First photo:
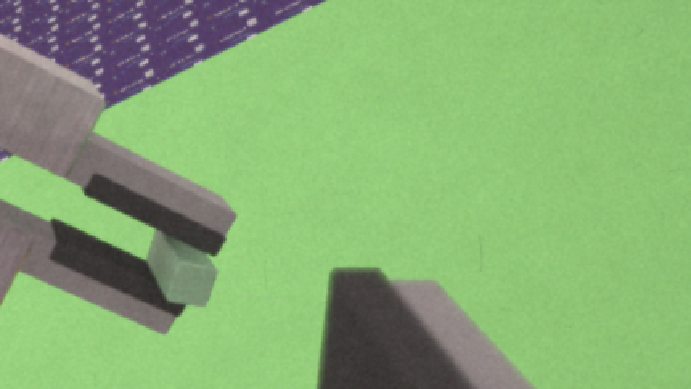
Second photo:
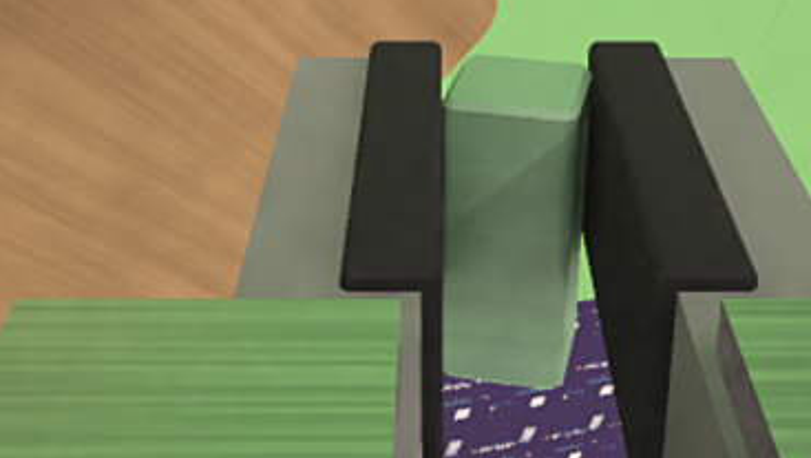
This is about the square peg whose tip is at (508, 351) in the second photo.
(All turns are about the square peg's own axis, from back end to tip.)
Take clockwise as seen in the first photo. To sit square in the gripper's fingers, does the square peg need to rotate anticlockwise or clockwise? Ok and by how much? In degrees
Clockwise, 13°

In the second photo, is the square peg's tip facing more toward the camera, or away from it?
Away

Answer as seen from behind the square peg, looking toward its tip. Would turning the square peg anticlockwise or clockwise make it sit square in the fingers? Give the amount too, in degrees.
Anticlockwise, 13°

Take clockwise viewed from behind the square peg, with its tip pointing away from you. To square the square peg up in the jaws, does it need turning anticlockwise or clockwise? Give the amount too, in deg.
Anticlockwise, 13°

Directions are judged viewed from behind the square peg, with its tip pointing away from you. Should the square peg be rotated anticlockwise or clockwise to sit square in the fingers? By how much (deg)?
Anticlockwise, 13°
